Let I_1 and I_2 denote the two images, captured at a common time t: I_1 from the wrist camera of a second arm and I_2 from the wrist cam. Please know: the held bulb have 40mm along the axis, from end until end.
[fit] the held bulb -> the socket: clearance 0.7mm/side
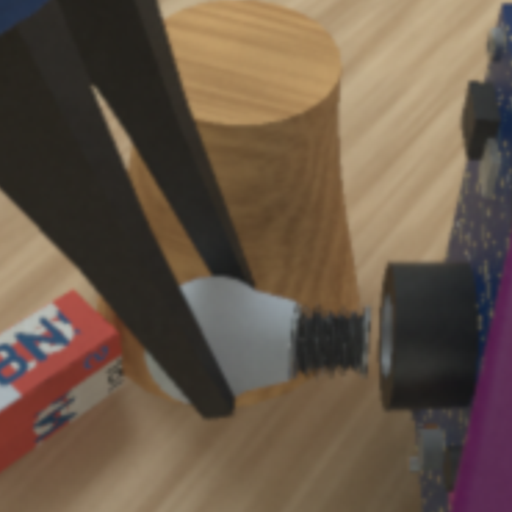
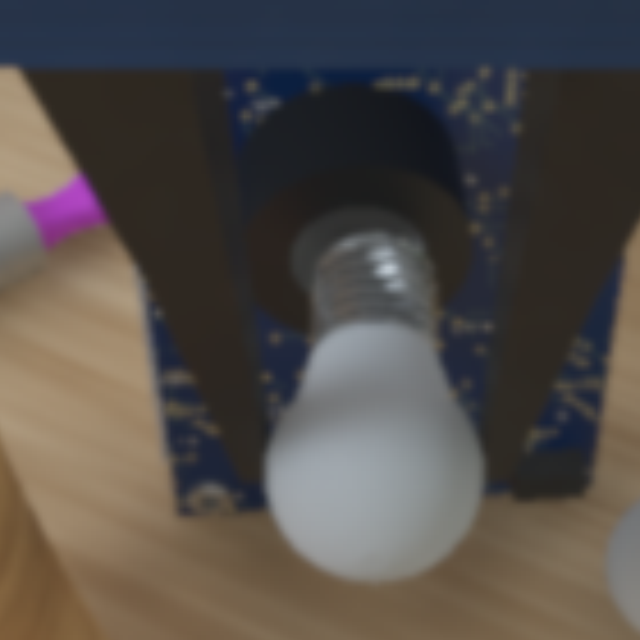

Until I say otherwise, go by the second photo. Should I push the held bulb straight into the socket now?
No. Swing the held bulb's back end 5° to the right and 3° toward the viewer, pivoting on its leading end. Move the held bulb 0.18 cm to the left. Then slide it straight in.
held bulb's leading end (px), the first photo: (369, 341)
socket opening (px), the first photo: (386, 335)
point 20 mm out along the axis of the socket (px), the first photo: (277, 337)
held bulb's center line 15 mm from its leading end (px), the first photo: (287, 340)
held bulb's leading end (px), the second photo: (374, 273)
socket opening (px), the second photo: (357, 258)
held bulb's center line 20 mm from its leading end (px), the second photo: (374, 409)
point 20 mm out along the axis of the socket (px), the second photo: (372, 382)
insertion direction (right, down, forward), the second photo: [-0.09, -0.75, 0.66]
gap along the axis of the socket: 0.34 cm
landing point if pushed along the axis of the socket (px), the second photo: (372, 254)
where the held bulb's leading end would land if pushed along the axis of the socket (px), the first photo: (387, 341)
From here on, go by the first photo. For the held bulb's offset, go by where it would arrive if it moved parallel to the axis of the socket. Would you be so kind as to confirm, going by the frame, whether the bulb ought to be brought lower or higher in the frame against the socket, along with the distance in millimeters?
Higher, 1.1 mm
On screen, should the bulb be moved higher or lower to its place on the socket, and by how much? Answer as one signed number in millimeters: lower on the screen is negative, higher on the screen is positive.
+1.1 mm
